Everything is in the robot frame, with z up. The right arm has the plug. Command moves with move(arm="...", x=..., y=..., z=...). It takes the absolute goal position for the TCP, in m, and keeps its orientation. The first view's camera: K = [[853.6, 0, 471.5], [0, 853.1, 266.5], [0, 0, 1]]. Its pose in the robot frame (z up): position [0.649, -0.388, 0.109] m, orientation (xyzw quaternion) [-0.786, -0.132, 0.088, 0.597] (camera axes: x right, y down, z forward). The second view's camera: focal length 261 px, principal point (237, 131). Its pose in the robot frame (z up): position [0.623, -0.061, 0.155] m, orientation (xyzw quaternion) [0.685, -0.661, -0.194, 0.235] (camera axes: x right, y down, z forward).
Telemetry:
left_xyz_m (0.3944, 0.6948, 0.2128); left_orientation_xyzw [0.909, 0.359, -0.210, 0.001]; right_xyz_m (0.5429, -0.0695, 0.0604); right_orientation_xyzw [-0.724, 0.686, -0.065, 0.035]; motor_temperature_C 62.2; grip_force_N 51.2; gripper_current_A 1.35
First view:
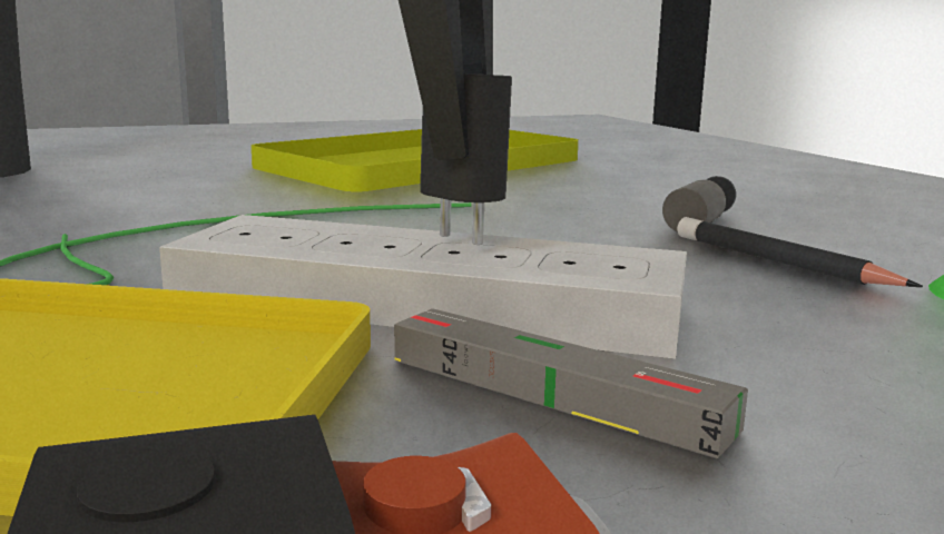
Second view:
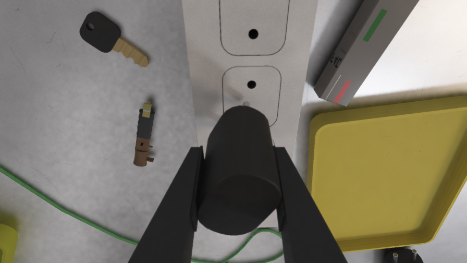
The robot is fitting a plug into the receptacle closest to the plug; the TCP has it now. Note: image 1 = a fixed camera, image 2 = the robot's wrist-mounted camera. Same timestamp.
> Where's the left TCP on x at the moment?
0.3944 m
